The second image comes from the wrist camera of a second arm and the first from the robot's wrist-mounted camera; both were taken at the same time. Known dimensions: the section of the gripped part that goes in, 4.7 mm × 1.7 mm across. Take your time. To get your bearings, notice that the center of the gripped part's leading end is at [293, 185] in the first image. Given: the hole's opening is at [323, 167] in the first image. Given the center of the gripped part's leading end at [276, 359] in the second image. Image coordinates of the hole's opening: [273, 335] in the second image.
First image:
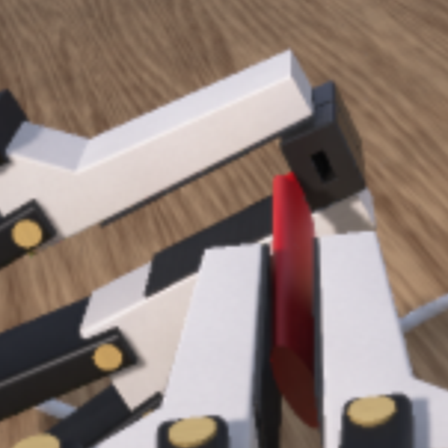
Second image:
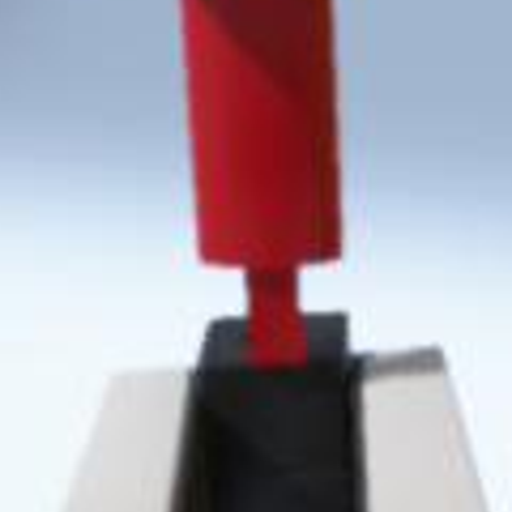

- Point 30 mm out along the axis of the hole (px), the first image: [325, 241]
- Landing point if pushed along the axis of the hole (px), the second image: [276, 361]
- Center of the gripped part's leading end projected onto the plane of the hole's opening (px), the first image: [293, 184]

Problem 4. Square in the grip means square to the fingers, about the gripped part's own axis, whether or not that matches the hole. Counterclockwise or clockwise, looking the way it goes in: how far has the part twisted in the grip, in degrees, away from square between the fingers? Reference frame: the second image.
counterclockwise, 19 degrees

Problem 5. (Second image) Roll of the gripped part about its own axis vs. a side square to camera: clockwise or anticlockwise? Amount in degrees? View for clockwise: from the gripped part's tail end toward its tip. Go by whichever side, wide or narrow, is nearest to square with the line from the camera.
Unclear from this view: somewhere between 33° clockwise and 4° anticlockwise. A closer look or another angle would help.
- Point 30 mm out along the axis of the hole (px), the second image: [243, 16]
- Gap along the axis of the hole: 0.2 mm

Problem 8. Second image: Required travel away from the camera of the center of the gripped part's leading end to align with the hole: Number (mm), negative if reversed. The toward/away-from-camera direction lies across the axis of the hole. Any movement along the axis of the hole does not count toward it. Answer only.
5.7

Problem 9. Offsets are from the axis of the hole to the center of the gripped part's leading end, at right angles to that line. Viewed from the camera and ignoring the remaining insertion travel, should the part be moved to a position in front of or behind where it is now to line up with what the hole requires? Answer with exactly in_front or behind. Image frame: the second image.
behind
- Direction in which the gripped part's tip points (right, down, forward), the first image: [-0.11, -0.31, 0.94]
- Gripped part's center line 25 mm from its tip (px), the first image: [295, 252]
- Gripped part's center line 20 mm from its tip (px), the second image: [264, 143]

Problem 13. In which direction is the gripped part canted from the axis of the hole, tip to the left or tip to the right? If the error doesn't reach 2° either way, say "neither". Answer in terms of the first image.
neither
